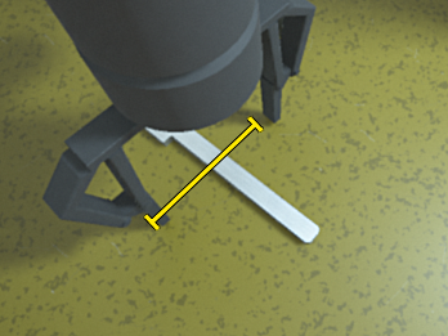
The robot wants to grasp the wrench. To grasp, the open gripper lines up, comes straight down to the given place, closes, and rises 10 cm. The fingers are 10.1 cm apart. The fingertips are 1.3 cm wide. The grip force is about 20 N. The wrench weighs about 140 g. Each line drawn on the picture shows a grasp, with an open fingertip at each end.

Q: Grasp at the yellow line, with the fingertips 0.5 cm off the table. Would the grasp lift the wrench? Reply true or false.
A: true
